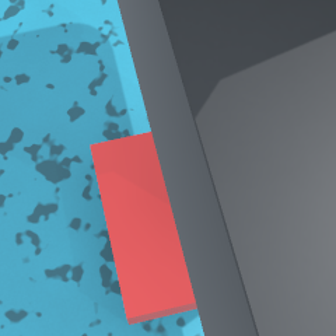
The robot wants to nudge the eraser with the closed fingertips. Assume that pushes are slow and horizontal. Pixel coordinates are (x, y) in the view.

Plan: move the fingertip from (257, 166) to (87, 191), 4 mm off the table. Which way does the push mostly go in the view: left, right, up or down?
left

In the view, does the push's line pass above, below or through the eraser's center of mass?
Above it

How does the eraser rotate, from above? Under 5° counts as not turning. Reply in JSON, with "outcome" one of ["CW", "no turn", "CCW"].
{"outcome": "CCW"}
